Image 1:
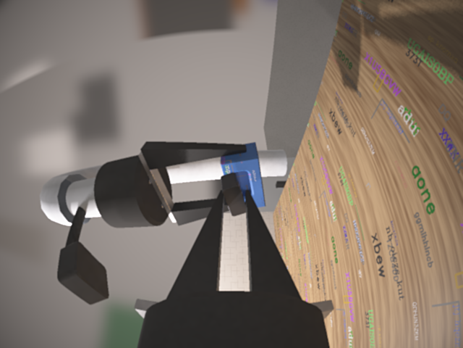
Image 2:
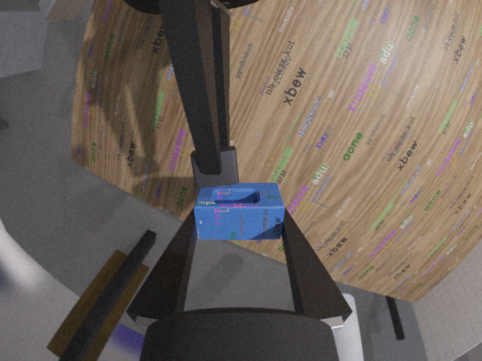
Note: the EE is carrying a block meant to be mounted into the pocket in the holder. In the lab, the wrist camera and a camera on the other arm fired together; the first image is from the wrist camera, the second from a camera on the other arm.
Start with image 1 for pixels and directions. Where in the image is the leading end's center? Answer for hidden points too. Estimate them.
(232, 187)

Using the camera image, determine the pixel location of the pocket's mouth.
(241, 185)

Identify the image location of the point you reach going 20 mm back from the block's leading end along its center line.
(235, 201)

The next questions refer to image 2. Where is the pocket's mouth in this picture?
(235, 195)

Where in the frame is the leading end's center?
(217, 182)

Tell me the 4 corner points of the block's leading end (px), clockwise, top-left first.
(197, 181), (238, 176), (239, 183), (195, 188)

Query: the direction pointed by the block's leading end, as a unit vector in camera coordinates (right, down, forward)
[0.09, 0.93, 0.35]

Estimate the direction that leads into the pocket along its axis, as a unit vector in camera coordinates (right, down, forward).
[0.00, 0.88, 0.48]

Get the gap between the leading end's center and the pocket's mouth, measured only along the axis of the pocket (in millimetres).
14.1 mm

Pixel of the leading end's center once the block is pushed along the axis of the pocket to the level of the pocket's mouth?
(218, 200)

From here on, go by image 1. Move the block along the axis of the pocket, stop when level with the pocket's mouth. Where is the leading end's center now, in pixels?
(232, 177)

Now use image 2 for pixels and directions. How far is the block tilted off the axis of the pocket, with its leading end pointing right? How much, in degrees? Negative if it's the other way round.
+5

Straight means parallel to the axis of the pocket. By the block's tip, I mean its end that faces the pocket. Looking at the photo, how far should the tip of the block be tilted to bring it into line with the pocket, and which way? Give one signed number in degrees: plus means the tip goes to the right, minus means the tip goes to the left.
-5°

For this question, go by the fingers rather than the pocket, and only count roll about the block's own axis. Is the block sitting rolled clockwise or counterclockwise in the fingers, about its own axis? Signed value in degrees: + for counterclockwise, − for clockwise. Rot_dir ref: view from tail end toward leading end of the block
+16

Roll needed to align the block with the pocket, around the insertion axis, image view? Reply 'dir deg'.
cw 5

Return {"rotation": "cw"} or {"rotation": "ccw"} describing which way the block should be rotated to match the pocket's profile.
{"rotation": "cw"}

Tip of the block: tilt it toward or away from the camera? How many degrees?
Away, 8°

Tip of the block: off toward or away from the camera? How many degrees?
Toward, 8°

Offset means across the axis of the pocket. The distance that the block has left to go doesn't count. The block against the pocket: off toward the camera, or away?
toward the camera

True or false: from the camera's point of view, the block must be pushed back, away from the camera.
True
